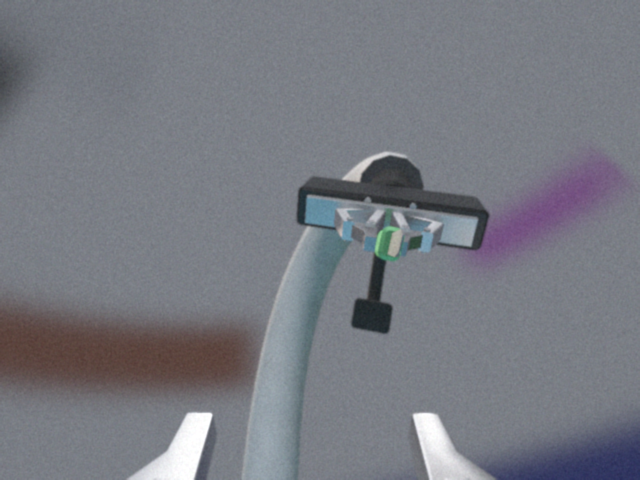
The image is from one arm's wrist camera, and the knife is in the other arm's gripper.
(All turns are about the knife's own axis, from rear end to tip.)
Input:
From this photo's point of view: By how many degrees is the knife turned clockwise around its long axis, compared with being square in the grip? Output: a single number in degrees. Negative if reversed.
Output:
+4
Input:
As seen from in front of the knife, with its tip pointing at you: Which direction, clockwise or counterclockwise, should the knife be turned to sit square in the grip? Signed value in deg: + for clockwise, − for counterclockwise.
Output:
-4
